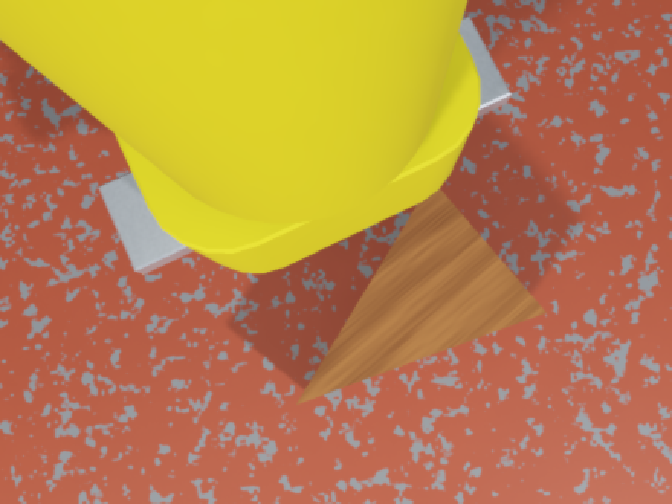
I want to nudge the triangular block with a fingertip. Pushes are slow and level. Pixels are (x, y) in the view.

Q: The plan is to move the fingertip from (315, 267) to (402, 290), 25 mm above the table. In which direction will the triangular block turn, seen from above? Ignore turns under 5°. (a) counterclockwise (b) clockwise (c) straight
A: c
